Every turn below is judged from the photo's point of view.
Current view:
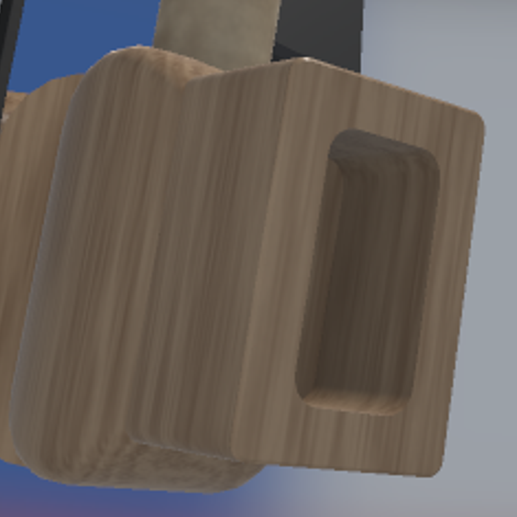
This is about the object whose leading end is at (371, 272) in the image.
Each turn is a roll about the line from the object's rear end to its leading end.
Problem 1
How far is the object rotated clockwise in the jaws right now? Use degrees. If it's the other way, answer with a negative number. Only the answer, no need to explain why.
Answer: -7

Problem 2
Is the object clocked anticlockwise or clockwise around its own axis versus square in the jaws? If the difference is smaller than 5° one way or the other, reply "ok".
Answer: anticlockwise
